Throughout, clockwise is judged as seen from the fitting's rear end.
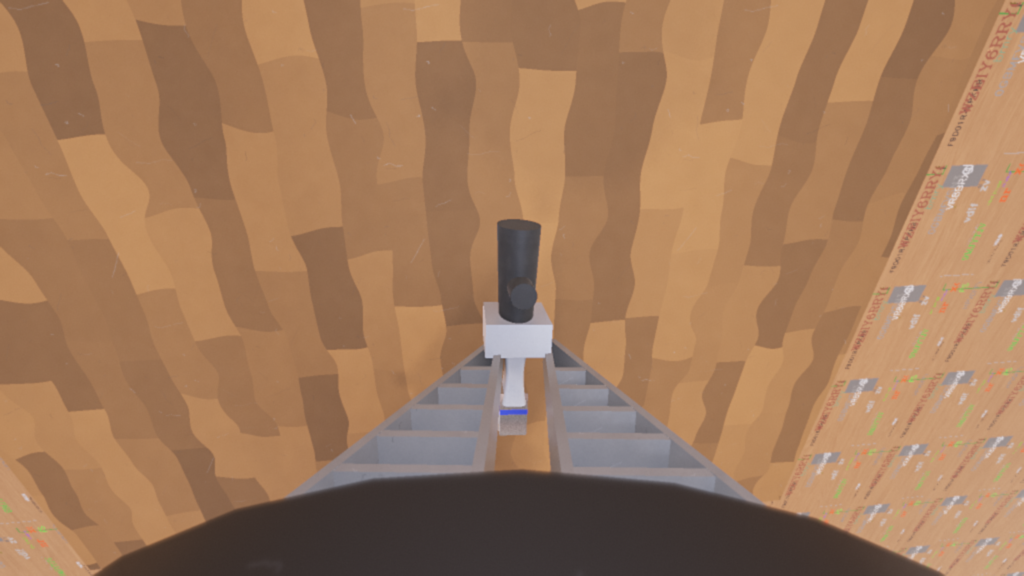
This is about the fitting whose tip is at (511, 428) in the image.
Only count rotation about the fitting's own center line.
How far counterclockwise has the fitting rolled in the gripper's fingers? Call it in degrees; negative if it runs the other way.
7
